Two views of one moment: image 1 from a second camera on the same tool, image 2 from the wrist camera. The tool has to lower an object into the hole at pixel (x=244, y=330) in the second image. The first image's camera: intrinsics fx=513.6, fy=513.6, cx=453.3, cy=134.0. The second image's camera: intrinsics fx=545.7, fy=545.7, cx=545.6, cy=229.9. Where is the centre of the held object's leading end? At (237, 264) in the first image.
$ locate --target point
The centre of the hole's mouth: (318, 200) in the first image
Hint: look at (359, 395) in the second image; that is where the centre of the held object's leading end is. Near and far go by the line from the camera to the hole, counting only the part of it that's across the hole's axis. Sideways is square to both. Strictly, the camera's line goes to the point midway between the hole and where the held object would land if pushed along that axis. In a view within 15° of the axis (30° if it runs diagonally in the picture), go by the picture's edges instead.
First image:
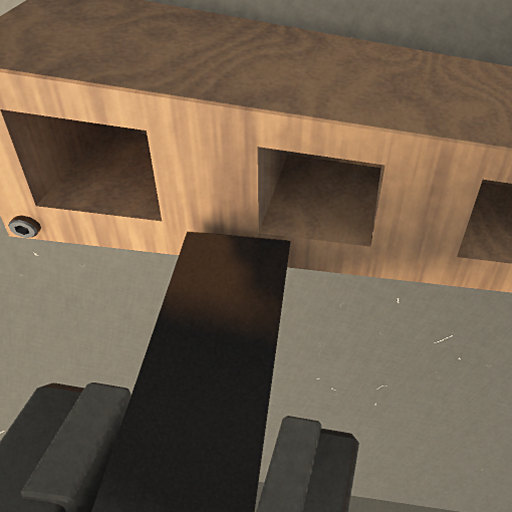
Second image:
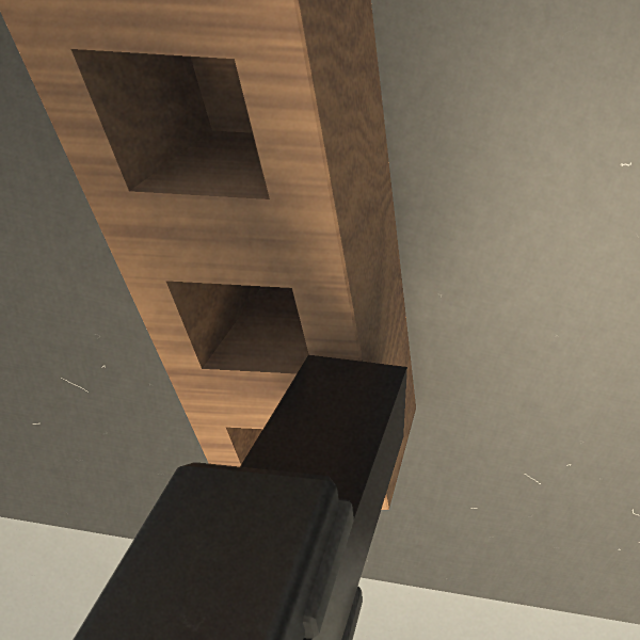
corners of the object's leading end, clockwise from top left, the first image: (191, 231), (287, 240), (277, 292), (190, 286)
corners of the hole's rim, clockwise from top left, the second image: (165, 280), (292, 287), (314, 374), (201, 368)
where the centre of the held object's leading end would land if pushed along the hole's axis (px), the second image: (360, 390)
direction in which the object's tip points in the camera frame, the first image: [-0.14, -0.62, 0.77]
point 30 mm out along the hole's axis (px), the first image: (288, 317)
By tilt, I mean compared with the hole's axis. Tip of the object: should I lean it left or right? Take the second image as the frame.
Left.
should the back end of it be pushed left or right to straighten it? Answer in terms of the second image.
right
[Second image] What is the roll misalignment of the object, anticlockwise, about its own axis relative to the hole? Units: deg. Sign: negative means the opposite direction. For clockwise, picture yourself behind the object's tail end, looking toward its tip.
-6
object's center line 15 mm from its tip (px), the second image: (337, 444)
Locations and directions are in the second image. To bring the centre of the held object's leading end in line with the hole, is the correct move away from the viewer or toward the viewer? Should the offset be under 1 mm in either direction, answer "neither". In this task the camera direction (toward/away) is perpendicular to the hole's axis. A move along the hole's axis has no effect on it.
toward
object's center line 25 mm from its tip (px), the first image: (215, 361)
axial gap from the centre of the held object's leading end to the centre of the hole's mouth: 1.4 mm
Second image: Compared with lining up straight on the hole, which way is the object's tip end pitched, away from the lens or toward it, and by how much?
Away from the lens, 6°
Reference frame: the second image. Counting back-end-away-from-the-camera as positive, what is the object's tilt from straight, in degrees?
-6 degrees
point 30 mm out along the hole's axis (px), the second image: (164, 446)
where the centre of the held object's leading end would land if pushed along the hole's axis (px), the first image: (239, 259)
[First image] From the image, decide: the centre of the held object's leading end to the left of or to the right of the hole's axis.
left
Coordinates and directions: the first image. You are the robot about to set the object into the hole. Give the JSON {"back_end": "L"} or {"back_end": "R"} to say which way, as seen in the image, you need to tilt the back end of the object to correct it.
{"back_end": "L"}
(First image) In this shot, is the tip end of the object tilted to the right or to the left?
It's tilted to the left.
